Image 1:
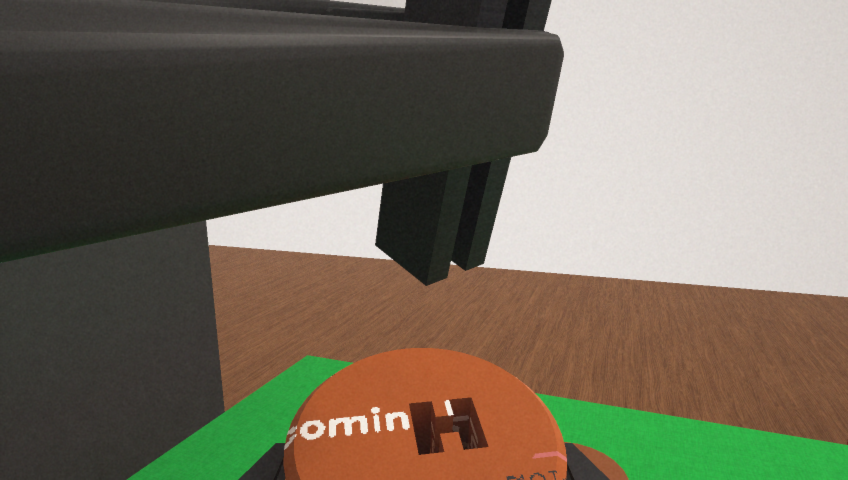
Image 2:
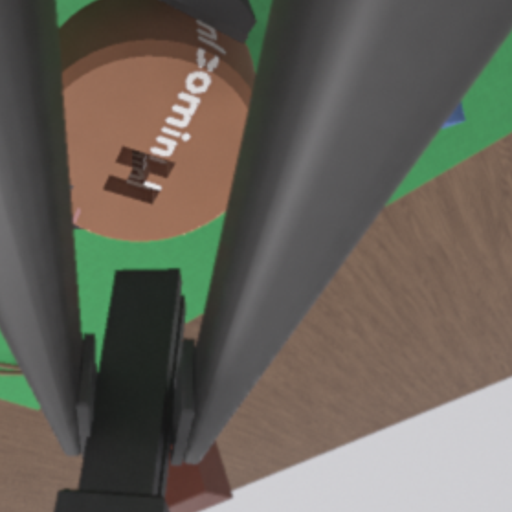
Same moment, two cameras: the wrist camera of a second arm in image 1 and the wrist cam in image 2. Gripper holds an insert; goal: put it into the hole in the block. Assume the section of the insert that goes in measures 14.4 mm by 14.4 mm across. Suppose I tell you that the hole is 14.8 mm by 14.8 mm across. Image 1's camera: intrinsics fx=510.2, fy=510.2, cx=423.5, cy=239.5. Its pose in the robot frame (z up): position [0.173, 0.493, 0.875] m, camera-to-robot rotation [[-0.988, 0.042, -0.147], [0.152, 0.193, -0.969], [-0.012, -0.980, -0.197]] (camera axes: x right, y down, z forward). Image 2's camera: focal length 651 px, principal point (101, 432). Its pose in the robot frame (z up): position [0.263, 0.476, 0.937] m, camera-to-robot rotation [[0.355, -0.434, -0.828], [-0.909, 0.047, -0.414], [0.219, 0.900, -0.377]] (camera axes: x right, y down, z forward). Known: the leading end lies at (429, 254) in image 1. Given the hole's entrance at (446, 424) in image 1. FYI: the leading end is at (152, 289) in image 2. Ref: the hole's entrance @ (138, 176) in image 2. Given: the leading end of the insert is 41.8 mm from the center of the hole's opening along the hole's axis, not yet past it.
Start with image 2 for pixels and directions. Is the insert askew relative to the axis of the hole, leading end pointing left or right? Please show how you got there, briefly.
Leading end at (152, 289)
50 mm back along its center line: (122, 497)
If it were straight, that would be at (159, 493)
The difference has a component of 36.9 px left
At about 5.16 px/mm, that's 36.9 / 5.16 = 7.2 mm
Its rear end leans asin(7.2 / 50) = 8° that way, so its leading end points right
=> right
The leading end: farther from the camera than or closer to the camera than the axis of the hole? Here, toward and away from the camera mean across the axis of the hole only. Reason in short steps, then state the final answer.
Image 2: leading end at (152, 289), hole at (138, 176)
Image 1: leading end at (429, 254), hole at (446, 424)
Let g be the gap along the axis, d the offset away from image 2's camera, and s the offset to the right in image 2
s ≈ 2.5 mm
In image 2 it looks 23.9 mm out along the axis: 0.65 g + 0.76 d - 0.01 s = 23.9
In image 1 it looks -5.0 mm across the axis (right is positive): 0.78 d - 0.63 s = -5.0
Solving: g = 41.9 mm, d = -4.4 mm
=> closer
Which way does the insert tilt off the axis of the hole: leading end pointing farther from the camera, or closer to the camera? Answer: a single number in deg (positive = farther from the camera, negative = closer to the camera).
-4
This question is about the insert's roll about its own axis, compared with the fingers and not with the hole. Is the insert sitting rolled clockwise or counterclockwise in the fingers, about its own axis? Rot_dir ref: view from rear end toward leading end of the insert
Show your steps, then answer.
Across its leading end, its midline runs from (121, 289) to (183, 288)
Square in the fingers, that would run from (120, 285) to (183, 292)
So it's rolled about 12° counterclockwise
=> counterclockwise
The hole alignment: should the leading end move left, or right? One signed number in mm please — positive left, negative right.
2.5
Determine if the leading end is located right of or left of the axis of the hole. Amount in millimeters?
right, 2.5 mm
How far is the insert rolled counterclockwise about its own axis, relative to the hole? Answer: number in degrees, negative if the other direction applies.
32
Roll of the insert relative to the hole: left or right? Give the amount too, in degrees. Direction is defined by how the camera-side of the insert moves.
left, 32°
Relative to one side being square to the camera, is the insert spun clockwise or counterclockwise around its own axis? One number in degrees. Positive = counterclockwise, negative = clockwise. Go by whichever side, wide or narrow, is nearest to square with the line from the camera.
13
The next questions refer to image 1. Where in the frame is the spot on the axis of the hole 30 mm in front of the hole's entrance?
(453, 308)
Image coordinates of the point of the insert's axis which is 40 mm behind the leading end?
(473, 22)
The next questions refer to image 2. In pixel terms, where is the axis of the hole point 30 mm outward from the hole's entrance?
(140, 263)
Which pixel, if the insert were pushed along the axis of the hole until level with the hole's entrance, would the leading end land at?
(147, 162)
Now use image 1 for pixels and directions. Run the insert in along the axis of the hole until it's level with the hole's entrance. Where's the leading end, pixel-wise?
(423, 425)
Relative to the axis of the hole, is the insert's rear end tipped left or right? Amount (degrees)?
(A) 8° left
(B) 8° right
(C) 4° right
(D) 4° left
B
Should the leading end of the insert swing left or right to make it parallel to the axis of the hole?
right
